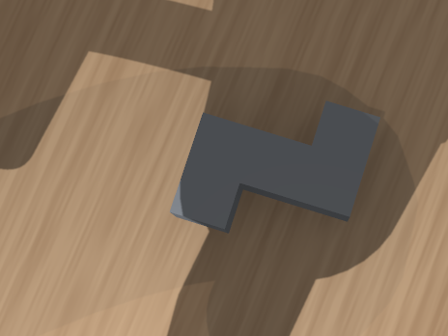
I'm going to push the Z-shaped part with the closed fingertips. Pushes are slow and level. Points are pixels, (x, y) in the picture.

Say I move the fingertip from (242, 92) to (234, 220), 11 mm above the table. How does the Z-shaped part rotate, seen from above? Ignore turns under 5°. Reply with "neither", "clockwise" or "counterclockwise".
counterclockwise
